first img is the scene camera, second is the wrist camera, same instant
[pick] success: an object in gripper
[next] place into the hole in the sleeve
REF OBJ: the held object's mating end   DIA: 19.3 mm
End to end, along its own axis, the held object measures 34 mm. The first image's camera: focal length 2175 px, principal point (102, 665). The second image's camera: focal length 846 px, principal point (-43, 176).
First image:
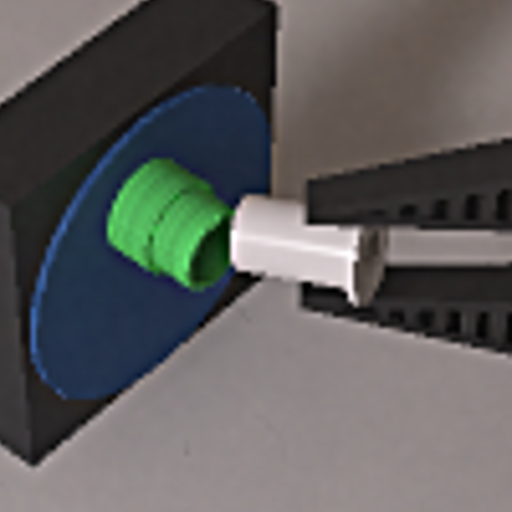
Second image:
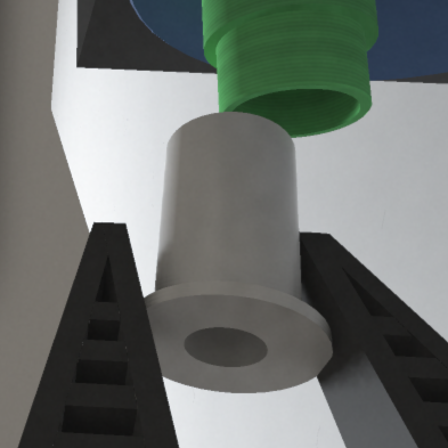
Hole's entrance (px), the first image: (216, 251)
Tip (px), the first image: (244, 232)
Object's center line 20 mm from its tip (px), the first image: (319, 244)
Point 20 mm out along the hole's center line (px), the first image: (274, 289)
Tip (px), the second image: (229, 154)
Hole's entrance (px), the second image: (293, 113)
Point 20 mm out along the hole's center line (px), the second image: (302, 234)
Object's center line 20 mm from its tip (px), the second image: (227, 260)
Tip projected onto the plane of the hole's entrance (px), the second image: (227, 106)
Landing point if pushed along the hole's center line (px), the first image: (221, 217)

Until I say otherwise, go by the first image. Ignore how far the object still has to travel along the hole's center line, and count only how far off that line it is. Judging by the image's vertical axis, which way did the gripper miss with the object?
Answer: Up

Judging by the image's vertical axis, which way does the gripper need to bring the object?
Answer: Down

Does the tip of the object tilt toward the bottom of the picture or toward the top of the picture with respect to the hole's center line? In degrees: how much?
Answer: 21 deg down

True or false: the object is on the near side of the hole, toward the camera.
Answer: True

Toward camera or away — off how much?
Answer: 7.8 mm toward the camera.

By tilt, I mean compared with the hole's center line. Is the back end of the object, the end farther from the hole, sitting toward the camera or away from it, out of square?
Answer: Away from it

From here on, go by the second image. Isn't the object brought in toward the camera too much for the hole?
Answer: Yes

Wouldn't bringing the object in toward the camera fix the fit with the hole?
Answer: No
